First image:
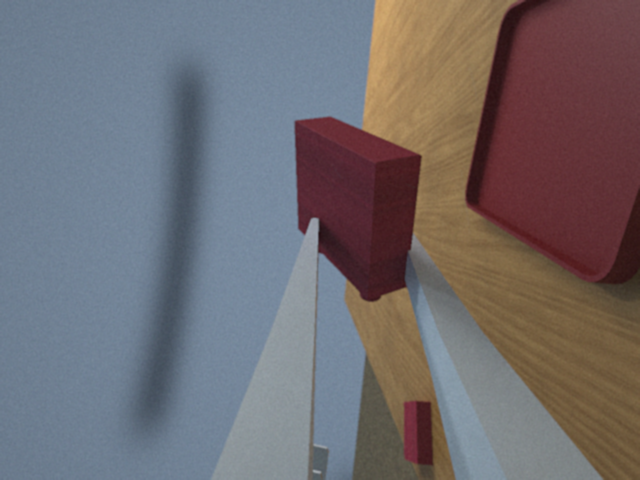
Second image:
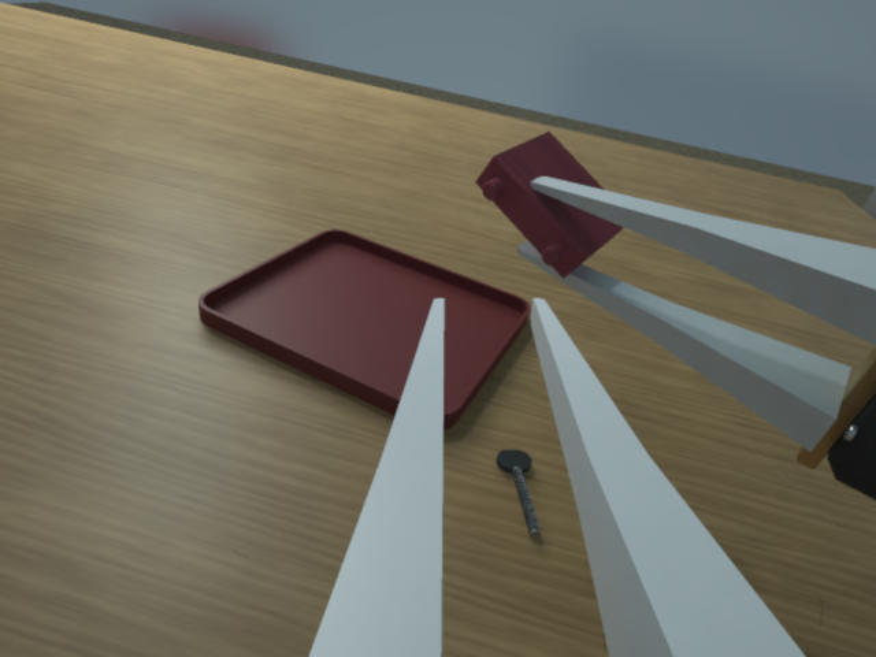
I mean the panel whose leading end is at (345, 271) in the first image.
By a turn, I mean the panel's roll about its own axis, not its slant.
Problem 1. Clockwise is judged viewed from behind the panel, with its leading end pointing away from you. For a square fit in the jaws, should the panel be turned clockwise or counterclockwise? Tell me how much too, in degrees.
Clockwise, 27.0°
